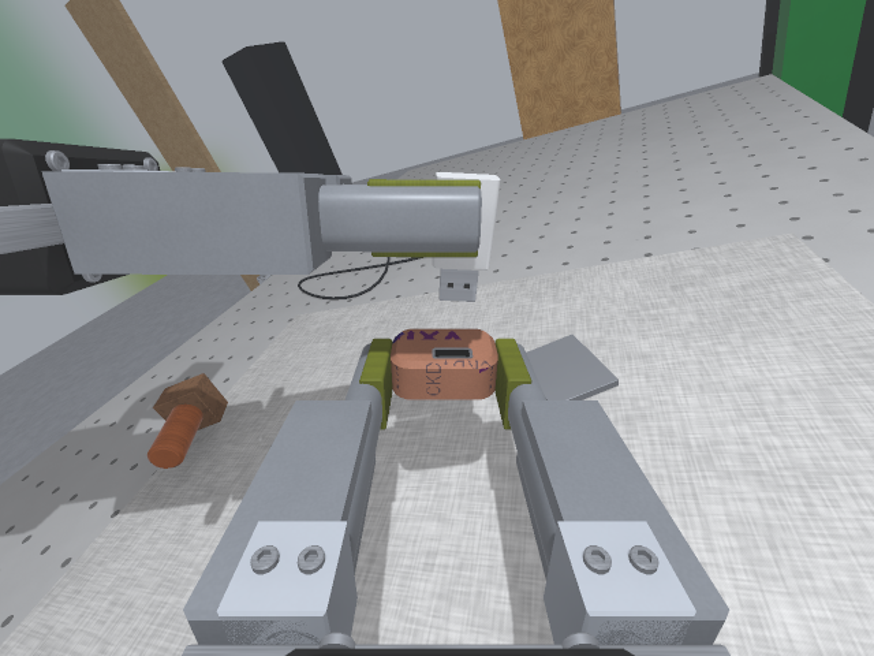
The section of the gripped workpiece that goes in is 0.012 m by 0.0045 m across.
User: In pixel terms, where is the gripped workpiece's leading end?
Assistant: (456, 298)
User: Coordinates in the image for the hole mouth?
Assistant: (452, 353)
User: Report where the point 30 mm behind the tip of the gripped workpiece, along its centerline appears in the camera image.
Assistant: (465, 207)
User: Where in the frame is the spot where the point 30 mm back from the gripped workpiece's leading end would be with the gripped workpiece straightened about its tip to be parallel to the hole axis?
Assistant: (459, 206)
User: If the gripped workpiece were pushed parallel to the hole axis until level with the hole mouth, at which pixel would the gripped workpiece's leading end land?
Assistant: (455, 352)
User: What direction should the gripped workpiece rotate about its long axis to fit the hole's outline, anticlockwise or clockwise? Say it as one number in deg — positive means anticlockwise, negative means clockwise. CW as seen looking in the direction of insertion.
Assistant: 0
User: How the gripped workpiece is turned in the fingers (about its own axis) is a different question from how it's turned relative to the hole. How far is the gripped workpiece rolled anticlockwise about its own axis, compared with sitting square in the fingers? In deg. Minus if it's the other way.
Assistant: 0
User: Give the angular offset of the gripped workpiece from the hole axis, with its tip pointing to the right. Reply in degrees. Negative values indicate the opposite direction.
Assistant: -3
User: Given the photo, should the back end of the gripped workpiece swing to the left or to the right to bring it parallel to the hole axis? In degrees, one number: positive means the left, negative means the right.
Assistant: +3
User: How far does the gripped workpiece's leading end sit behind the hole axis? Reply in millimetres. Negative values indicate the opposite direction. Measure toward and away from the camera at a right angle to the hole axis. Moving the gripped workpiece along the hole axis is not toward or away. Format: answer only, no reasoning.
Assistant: +1
